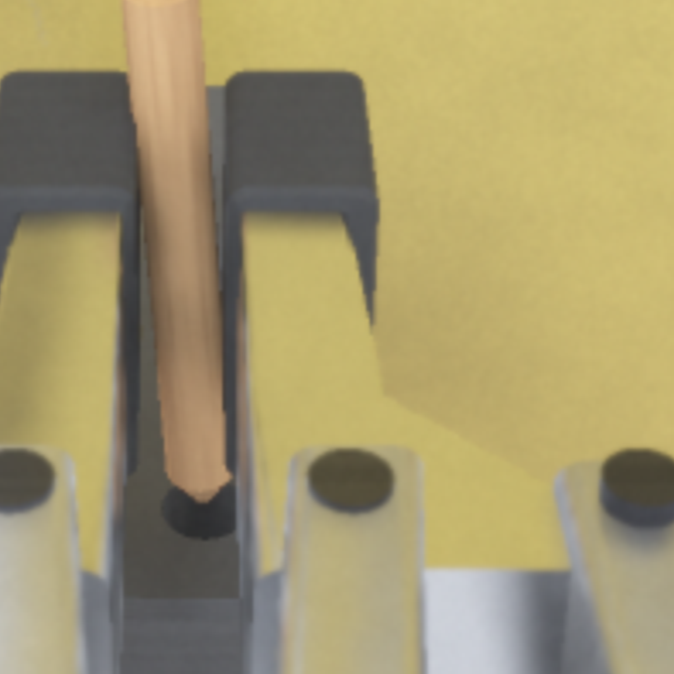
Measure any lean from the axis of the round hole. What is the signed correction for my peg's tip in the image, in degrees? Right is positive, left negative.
-4°

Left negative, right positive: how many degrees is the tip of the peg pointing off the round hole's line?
4°

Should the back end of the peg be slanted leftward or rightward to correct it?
It should be slanted rightward.
